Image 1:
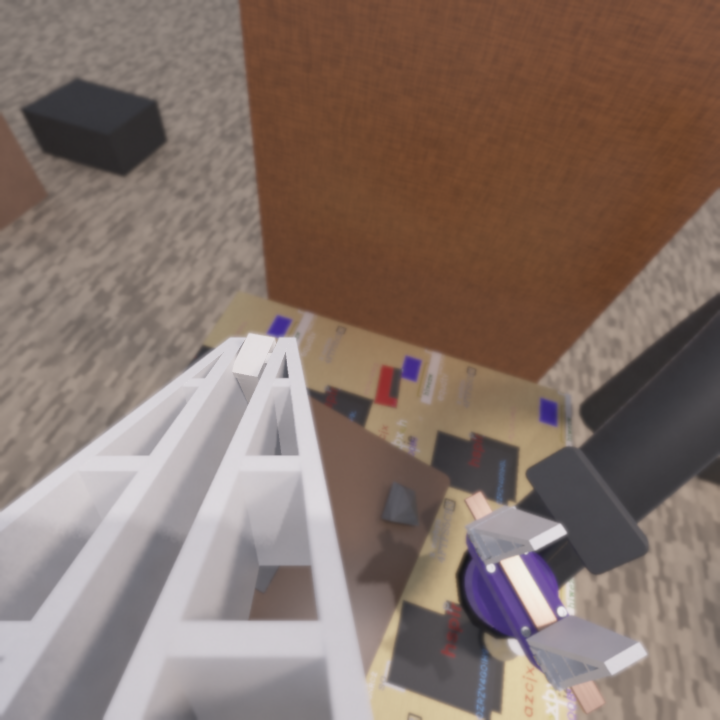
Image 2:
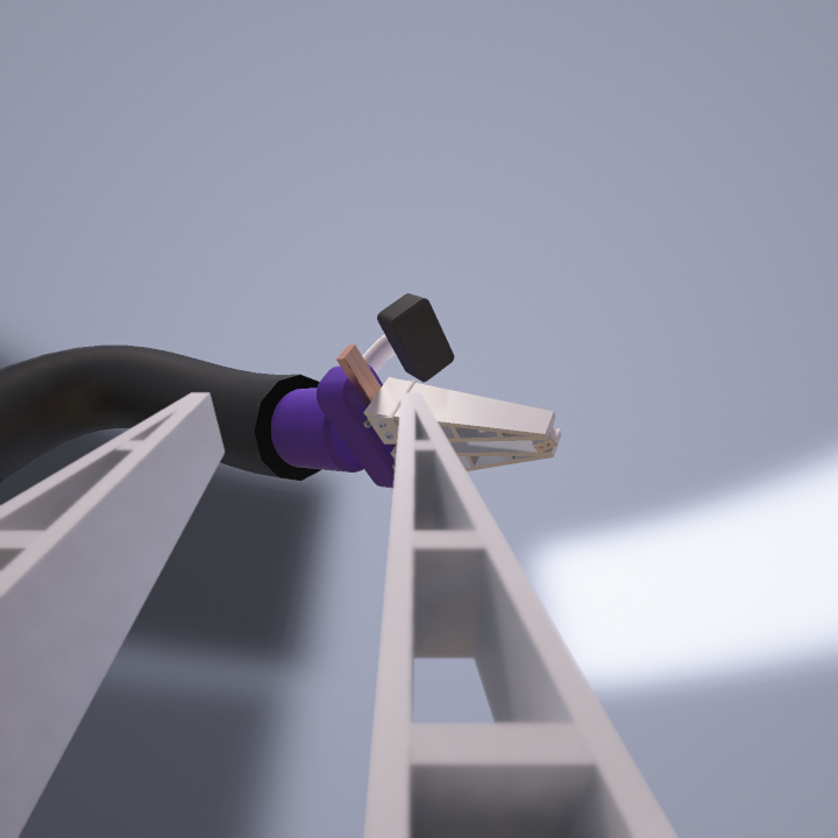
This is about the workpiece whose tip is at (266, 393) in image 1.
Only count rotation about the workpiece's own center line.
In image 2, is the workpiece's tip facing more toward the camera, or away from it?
toward
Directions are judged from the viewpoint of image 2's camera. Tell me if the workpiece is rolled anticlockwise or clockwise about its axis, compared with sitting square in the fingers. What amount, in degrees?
anticlockwise, 12.6°
